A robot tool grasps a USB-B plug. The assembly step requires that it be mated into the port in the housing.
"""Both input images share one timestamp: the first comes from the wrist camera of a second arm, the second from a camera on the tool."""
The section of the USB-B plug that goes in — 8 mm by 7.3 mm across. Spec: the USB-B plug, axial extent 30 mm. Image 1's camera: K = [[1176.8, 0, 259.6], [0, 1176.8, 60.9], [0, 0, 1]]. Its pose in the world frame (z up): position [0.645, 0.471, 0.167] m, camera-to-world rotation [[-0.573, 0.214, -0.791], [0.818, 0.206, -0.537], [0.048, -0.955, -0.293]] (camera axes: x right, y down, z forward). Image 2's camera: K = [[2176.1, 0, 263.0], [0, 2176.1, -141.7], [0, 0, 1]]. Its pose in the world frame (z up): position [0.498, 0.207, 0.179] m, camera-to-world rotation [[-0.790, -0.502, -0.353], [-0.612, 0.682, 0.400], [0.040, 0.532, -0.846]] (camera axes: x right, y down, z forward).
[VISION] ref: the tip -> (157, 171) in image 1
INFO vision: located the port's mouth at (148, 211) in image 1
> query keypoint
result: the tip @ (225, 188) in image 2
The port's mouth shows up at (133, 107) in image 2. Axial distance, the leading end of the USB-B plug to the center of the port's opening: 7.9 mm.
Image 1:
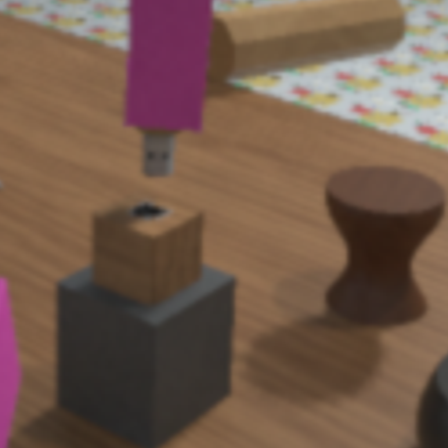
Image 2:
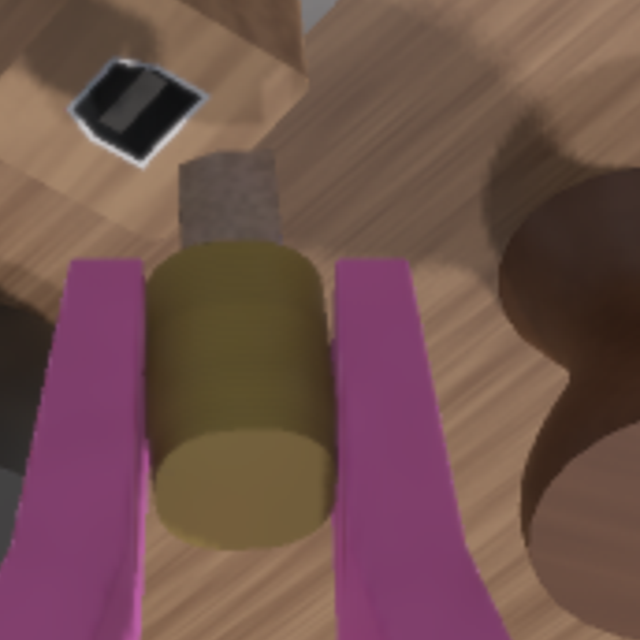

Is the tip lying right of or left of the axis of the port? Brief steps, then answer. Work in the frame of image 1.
Tip at (157, 171), port at (148, 211)
Gap along the axis ≈ 7.9 mm
Pushed straight in, it lands at (156, 200)
Its miss has a component of 8.1 px right
Scale that way ≈ 3.94 px/mm
Offset = 8.1 / 3.94 = 2.1 mm
So: right

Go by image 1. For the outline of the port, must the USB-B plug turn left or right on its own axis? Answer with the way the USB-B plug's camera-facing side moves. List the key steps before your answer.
Across its tip, its midline runs from (141, 171) to (173, 172)
Matched to the port, that would run from (145, 167) to (169, 175)
So it's rolled about 37° right
So: left

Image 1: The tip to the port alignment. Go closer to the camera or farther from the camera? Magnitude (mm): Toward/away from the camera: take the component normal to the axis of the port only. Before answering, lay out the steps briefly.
Image 1: tip at (157, 171), port at (148, 211)
Image 2: tip at (225, 188), port at (133, 107)
Let g be the gap along the axis, d the offset away from image 1's camera, and s the offset to the right in image 1
s ≈ 2.1 mm
In image 1 it looks 10.1 mm out along the axis: 0.91 g + 0.41 d = 10.1
In image 2 it looks 7.2 mm across the axis (right is positive): 1.0 d + 0.07 s = 7.2
Solving: g = 7.9 mm, d = 7.1 mm
So: 7.1 mm closer

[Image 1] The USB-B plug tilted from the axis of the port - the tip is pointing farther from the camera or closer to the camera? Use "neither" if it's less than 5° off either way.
neither
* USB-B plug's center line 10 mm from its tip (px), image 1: (159, 135)
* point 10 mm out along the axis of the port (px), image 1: (149, 174)
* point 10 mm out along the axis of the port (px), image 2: (131, 190)
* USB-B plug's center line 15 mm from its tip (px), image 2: (235, 329)
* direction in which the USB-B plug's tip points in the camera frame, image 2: [-0.06, -0.54, 0.84]
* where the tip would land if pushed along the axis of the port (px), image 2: (223, 123)

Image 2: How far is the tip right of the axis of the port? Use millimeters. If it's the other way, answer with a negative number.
7.1
